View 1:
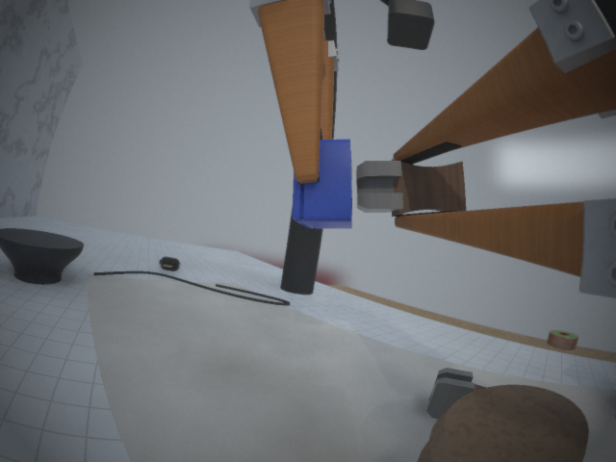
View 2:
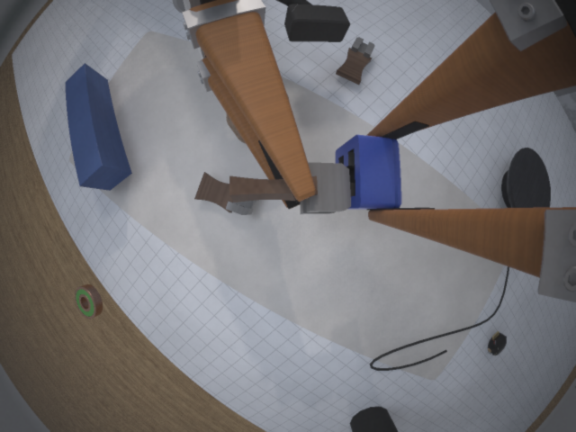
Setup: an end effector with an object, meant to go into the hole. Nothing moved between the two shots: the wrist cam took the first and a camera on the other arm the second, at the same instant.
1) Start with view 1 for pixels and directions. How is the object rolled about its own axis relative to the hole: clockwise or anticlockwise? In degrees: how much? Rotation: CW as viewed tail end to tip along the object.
anticlockwise, 4°

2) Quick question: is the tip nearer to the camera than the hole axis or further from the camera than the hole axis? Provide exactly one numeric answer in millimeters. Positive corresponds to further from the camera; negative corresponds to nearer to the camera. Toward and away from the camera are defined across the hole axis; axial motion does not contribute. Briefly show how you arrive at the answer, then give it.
View 1: tip at (356,188), hole at (351,187)
View 2: tip at (343,190), hole at (346,175)
Let g be the gap along the axis, d the offset away from view 1's camera, and s the offset downward in view 1
s ≈ 0.4 mm
In view 1 it looks 2.5 mm out along the axis: 1.0 g + 0.01 d = 2.5
In view 2 it looks 8.1 mm across the axis (down is positive): 0.92 d + 0.39 s = 8.1
Solving: g = 2.4 mm, d = 8.6 mm
Final answer: 8.6

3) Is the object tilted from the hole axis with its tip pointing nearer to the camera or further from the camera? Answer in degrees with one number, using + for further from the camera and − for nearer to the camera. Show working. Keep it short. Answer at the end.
If it were straight, the object would be seen about 90° from end-on
It's seen about 91° from end-on
Its tail end leans 91 - 90 = 1° further from the camera, so its tip points nearer to the camera
Final answer: -1

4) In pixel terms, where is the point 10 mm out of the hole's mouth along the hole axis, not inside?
(373,187)

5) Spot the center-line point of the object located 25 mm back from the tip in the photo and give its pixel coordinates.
(406,188)

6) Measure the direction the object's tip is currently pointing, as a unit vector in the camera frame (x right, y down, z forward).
[-0.99, 0.01, 0.16]

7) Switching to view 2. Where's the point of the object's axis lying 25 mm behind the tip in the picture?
(295,190)

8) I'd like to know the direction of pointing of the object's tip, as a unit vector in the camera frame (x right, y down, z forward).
[0.99, -0.01, 0.15]

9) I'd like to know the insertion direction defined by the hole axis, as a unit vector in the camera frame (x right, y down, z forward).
[0.99, 0.00, 0.13]

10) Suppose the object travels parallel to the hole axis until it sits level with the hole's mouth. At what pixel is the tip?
(347,190)

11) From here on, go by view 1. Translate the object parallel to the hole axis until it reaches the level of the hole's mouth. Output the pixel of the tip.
(351,188)
